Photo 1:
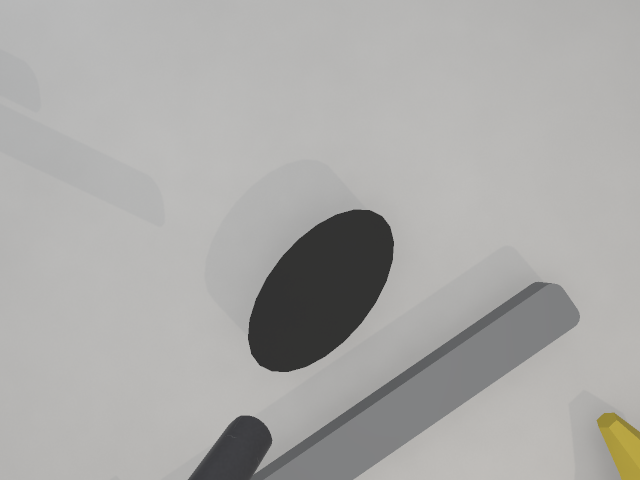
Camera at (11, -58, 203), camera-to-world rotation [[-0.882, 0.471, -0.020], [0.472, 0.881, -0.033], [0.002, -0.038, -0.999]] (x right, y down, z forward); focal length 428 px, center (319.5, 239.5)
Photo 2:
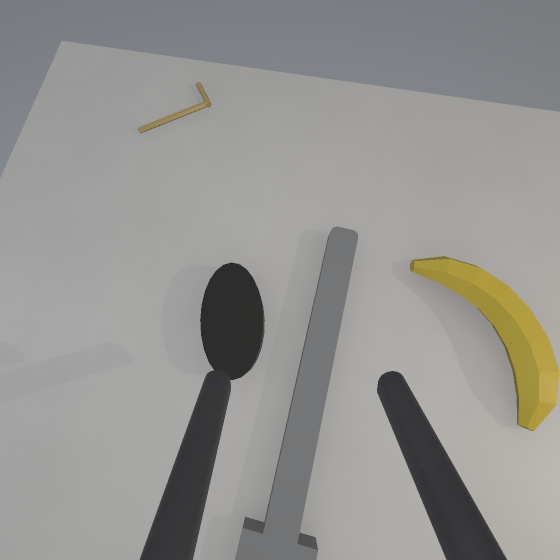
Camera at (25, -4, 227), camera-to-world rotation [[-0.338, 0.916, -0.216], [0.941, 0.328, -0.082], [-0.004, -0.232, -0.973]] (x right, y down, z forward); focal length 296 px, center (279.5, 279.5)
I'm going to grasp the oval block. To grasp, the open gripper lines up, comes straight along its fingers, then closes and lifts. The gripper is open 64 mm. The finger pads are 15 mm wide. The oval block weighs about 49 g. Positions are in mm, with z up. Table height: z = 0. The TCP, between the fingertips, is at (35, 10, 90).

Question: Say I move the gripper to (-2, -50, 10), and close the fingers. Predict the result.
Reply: It's held firmly, and lifts cleanly.

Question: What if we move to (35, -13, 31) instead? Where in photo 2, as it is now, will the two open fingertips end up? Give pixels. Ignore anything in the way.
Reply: (213, 359) and (313, 360)

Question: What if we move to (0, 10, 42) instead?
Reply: (264, 319) and (367, 319)

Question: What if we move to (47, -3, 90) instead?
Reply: (192, 400) and (340, 401)

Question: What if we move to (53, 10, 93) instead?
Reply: (213, 427) and (367, 428)
